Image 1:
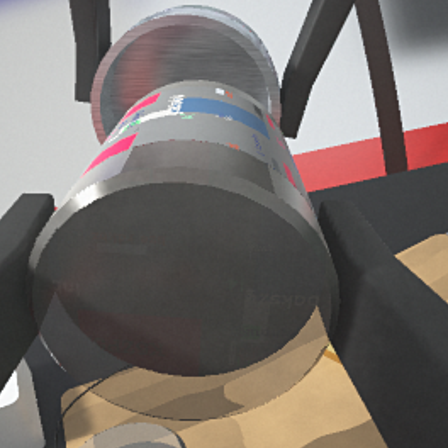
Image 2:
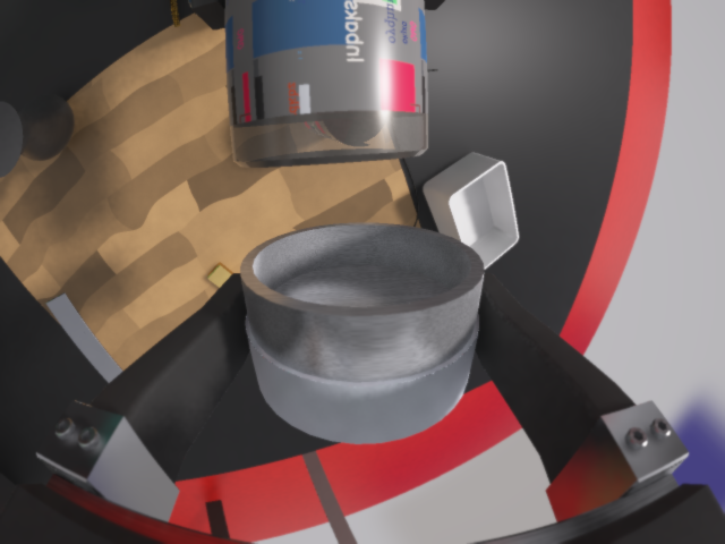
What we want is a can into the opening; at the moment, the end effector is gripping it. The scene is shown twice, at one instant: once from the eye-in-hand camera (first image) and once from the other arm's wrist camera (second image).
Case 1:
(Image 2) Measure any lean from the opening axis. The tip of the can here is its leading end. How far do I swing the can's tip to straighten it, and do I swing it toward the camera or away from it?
2°, toward the camera
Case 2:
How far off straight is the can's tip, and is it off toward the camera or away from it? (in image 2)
2°, away from the camera
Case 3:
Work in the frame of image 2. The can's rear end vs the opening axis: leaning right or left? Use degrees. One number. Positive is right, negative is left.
-2
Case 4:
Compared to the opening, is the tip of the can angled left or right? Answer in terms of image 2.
Right.
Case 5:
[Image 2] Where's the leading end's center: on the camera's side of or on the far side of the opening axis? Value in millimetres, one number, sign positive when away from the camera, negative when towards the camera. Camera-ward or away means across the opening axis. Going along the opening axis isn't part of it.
11.3
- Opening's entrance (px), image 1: (183, 110)
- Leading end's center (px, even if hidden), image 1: (198, 168)
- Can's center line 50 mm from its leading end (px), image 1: (189, 239)
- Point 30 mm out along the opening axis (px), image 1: (174, 134)
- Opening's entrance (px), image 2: (362, 253)
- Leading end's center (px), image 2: (330, 154)
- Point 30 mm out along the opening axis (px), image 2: (361, 157)
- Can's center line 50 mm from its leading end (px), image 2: (324, 10)
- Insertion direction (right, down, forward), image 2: [0.00, 0.92, 0.40]
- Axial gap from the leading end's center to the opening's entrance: 30.5 mm
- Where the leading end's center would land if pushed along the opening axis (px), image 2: (333, 242)
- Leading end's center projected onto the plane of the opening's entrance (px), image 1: (204, 140)
